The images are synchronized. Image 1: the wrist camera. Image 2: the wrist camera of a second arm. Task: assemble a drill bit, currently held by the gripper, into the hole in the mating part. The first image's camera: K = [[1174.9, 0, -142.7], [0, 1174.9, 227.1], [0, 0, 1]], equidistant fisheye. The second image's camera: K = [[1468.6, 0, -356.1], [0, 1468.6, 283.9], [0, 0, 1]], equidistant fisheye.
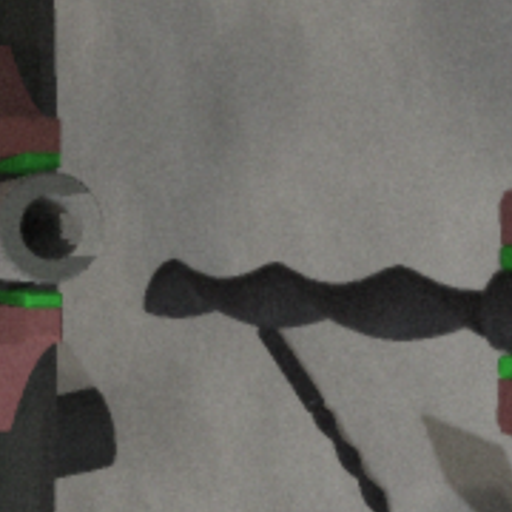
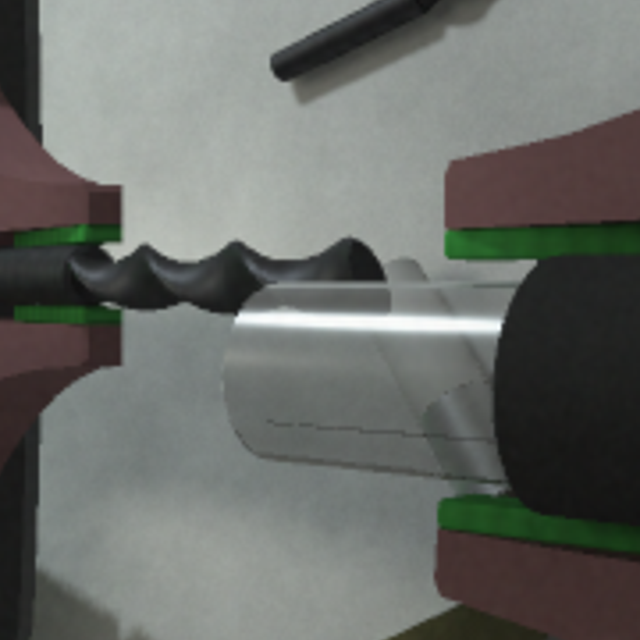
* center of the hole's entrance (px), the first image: (51, 227)
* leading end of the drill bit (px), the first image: (158, 286)
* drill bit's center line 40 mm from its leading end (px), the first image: (433, 305)
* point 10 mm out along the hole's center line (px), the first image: (78, 225)
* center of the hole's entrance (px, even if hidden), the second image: (276, 371)
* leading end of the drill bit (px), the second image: (370, 279)
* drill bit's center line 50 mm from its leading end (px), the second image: (80, 275)
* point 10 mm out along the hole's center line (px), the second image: (175, 366)
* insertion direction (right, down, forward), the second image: [0.43, -0.01, -0.90]
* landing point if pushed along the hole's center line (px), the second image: (377, 279)
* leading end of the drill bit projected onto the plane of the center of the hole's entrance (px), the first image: (156, 286)
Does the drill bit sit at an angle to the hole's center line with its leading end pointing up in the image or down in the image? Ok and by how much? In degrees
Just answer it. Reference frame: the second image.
down, 1 degree
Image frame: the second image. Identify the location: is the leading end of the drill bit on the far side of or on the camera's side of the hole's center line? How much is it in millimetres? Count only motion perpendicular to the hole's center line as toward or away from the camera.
far side, 12.1 mm
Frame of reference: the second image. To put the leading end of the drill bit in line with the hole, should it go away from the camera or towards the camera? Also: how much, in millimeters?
towards, 12.1 mm
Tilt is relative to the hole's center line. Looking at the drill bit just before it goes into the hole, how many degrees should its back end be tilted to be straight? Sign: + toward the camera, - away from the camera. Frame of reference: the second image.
+16°
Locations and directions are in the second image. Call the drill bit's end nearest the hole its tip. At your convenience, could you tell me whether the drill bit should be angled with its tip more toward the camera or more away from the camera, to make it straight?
Away
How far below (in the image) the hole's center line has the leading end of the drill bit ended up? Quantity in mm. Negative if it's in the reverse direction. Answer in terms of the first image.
+6.5
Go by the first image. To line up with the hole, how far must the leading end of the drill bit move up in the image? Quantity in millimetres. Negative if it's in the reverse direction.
+6.5
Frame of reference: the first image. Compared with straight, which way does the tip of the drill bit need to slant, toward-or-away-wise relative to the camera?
Away from the camera
